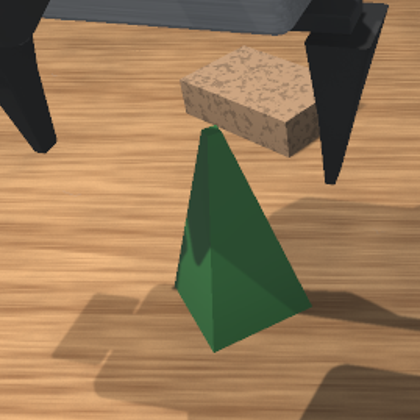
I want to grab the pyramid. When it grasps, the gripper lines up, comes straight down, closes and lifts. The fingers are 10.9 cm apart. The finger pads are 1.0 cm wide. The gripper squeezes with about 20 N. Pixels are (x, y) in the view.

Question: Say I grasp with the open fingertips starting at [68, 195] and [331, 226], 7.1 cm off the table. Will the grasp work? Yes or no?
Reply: No
